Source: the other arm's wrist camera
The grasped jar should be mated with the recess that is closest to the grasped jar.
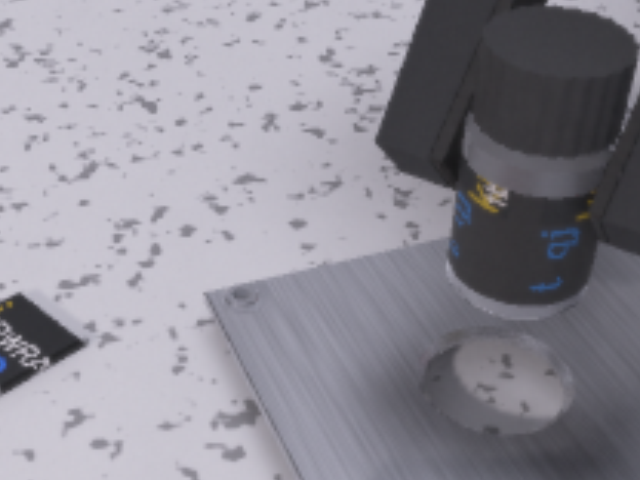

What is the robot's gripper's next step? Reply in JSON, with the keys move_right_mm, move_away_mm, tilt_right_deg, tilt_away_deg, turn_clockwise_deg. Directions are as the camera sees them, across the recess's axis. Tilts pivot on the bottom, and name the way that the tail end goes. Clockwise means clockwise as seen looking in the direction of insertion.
{"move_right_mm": -0.4, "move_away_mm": 0.2, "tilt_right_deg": 0, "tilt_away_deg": 0, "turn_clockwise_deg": 0}
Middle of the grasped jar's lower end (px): (514, 283)
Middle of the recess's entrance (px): (495, 377)
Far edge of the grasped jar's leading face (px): (521, 249)
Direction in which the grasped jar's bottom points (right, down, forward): [-0.03, 0.75, 0.67]
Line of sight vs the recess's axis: 47 degrees
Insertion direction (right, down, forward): [-0.02, 0.75, 0.66]
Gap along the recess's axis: 21.1 mm
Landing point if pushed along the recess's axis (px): (496, 379)
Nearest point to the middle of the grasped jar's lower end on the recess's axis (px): (512, 281)
